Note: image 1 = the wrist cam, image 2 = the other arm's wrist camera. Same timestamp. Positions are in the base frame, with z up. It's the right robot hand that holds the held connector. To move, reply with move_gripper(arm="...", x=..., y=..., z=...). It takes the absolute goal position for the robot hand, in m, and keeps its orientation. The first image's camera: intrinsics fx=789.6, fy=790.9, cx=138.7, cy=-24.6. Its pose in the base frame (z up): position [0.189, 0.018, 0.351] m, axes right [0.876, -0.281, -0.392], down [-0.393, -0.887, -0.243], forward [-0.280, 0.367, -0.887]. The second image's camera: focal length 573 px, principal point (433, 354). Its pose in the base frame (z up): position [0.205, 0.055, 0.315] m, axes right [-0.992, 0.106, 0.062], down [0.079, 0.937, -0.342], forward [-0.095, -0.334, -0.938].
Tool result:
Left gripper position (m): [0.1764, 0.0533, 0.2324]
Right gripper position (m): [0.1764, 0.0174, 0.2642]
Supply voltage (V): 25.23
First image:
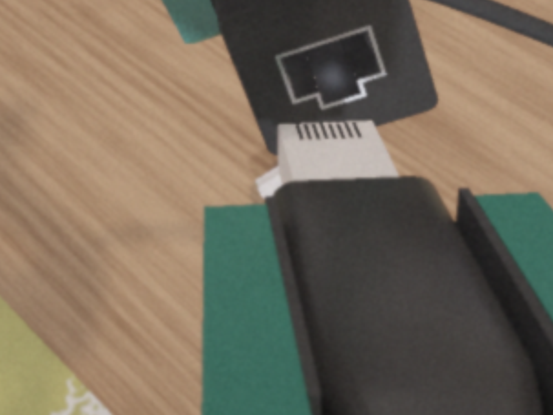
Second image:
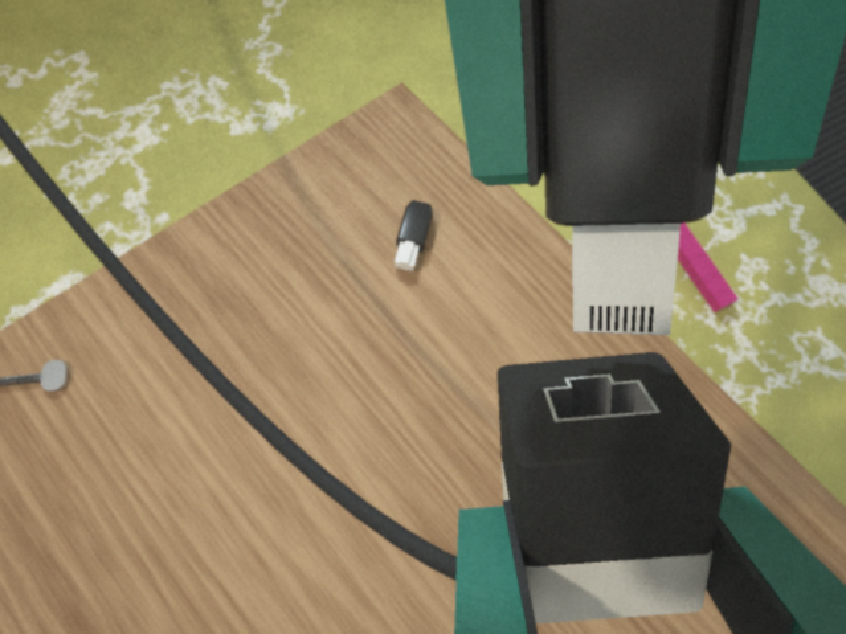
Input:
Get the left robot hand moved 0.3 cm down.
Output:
move_gripper(arm="left", x=0.1764, y=0.0533, z=0.2294)

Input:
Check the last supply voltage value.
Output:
25.23 V

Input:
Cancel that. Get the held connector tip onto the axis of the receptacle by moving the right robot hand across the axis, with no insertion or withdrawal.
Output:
move_gripper(arm="right", x=0.1811, y=0.0215, z=0.2676)
